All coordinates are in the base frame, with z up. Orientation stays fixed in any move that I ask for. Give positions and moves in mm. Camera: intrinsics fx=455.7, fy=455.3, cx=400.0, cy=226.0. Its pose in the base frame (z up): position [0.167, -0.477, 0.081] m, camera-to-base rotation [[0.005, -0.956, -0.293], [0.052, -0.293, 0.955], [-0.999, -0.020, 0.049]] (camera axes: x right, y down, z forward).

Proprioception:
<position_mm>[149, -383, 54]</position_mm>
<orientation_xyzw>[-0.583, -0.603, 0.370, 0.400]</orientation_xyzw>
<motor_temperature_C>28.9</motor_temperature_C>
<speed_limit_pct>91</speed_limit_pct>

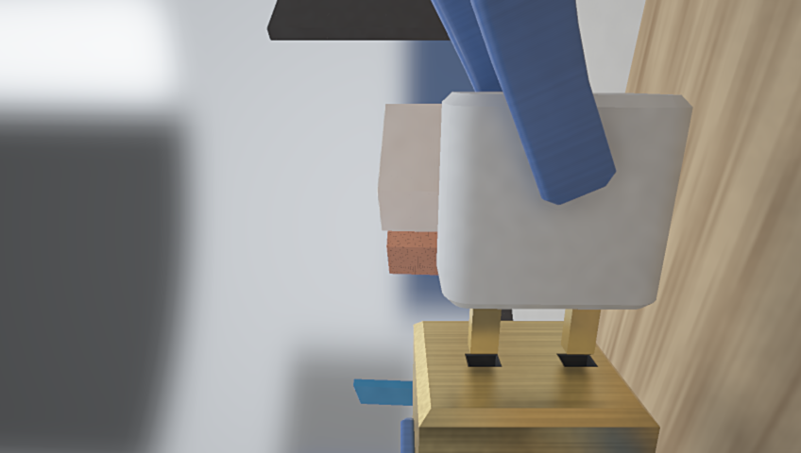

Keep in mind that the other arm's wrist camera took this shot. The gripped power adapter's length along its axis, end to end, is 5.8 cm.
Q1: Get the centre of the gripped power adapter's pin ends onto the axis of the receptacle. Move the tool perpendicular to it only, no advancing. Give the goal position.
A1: [149, -383, 54]
